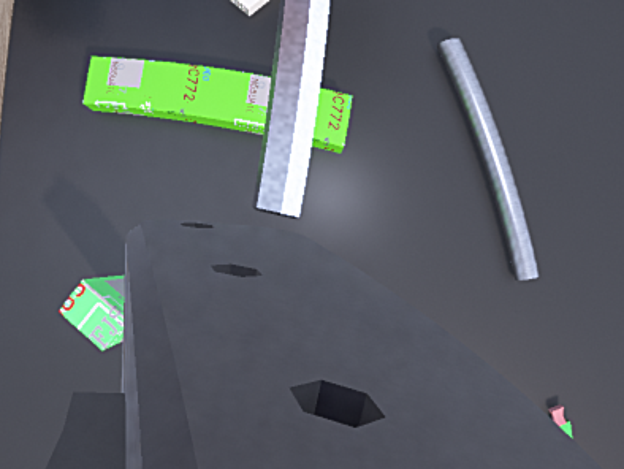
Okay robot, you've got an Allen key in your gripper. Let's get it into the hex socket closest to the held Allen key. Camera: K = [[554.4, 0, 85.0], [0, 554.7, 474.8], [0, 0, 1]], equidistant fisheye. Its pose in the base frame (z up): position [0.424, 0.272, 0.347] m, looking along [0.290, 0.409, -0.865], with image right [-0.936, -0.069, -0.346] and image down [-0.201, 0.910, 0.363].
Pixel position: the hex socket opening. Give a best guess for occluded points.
(236, 270)
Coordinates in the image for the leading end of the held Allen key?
(274, 214)
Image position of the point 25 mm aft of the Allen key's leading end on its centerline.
(303, 10)
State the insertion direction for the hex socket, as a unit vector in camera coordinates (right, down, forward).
[0.00, 0.82, 0.57]
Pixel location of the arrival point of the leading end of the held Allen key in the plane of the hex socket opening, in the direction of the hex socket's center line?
(268, 271)
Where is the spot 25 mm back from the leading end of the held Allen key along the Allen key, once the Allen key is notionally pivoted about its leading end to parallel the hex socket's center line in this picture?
(286, 2)
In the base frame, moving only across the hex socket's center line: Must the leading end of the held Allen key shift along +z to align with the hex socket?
yes
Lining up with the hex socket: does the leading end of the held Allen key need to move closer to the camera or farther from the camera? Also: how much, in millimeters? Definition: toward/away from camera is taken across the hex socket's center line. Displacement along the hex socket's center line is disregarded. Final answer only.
closer, 2 mm
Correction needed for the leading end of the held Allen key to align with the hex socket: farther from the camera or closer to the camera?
closer
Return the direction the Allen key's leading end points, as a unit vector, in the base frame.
[0.07, 0.99, -0.10]
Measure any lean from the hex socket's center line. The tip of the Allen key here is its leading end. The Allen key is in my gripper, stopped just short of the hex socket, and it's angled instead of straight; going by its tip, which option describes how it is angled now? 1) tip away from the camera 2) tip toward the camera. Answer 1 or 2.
2
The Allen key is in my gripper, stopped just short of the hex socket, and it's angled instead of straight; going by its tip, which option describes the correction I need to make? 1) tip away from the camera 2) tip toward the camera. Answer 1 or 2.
1
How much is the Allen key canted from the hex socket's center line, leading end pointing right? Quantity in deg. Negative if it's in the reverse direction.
-4
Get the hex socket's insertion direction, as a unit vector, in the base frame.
[0.00, 0.98, -0.19]
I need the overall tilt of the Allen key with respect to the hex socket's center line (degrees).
7°
